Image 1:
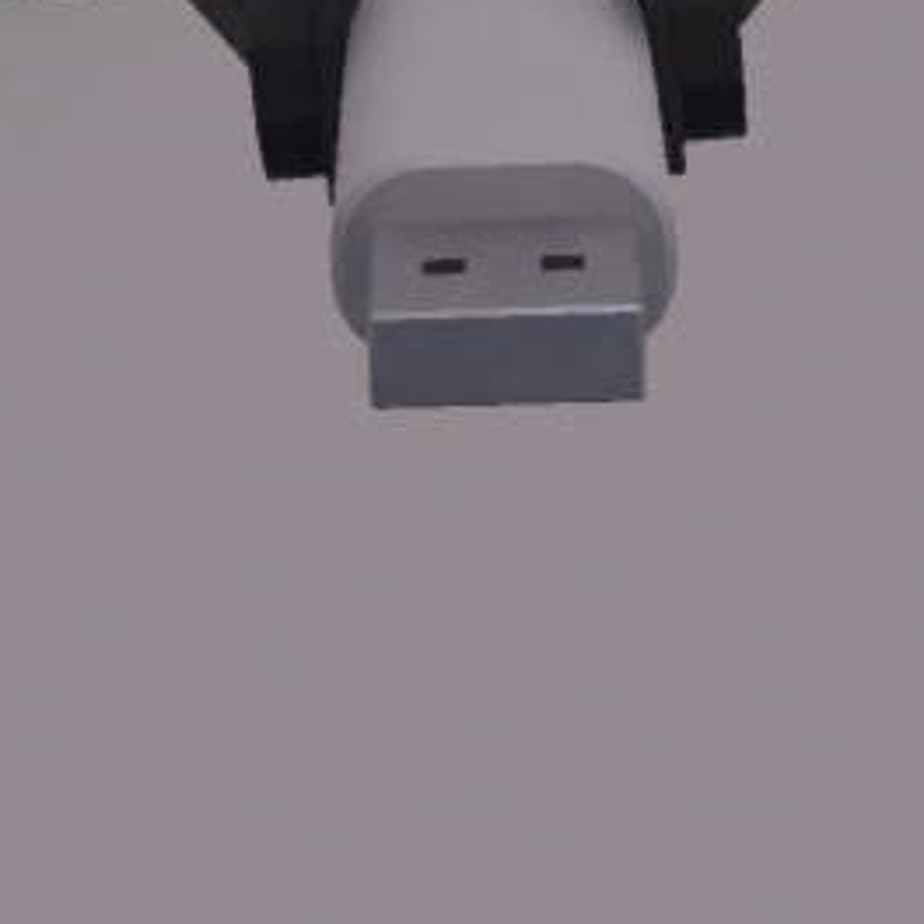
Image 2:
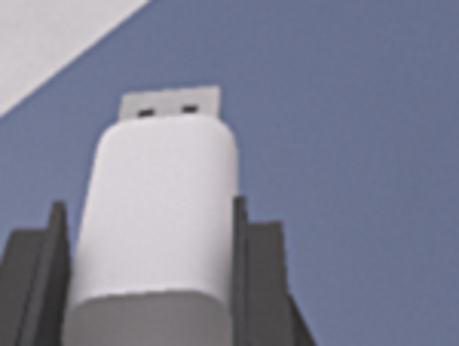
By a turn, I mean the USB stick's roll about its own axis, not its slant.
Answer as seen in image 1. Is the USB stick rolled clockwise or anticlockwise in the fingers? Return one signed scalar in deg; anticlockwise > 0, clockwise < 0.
-4

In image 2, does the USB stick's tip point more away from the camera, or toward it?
Away

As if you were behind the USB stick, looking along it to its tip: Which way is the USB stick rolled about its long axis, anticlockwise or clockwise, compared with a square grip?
Anticlockwise

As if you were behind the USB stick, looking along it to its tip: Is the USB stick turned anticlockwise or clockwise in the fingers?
Anticlockwise
